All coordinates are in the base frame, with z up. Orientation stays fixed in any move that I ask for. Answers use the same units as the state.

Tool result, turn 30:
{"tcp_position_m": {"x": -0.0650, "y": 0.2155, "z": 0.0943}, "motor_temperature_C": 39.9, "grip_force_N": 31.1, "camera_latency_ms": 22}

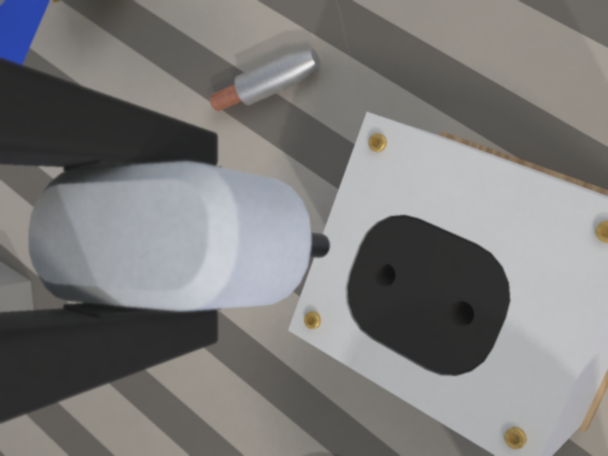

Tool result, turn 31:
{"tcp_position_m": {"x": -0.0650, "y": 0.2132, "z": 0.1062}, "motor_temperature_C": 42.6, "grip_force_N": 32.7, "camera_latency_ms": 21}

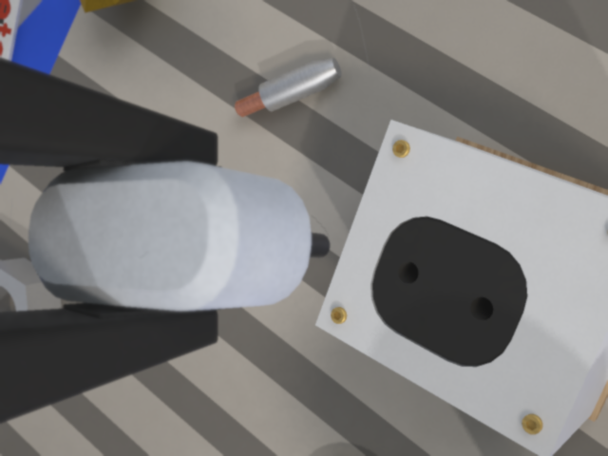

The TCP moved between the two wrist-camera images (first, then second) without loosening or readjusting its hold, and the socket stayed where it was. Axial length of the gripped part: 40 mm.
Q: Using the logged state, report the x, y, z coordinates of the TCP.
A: {"x": -0.0650, "y": 0.2132, "z": 0.1062}
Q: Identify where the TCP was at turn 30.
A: {"x": -0.0650, "y": 0.2155, "z": 0.0943}
